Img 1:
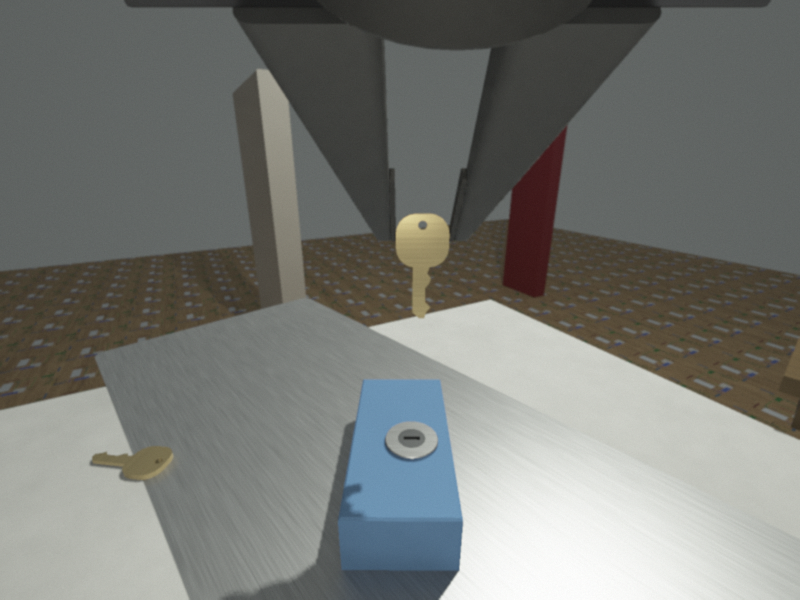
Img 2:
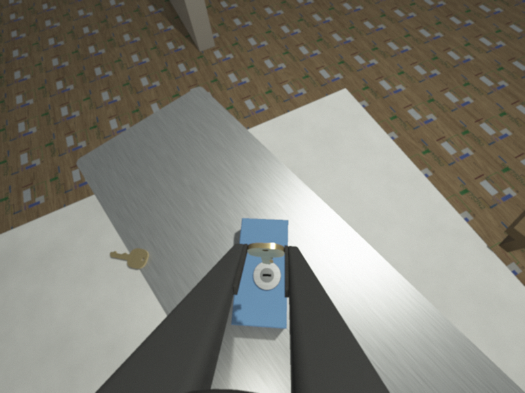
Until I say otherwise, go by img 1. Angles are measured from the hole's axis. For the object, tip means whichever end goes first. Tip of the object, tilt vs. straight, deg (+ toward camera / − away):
2.2°
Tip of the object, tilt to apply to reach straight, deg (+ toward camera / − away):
-2.2°
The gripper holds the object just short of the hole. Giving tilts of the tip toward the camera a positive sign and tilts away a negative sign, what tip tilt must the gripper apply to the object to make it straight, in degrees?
-2.2°
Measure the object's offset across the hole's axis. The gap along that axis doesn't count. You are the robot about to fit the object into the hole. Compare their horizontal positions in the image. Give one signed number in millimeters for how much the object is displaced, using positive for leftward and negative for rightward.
-3.8 mm
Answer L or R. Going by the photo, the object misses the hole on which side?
R
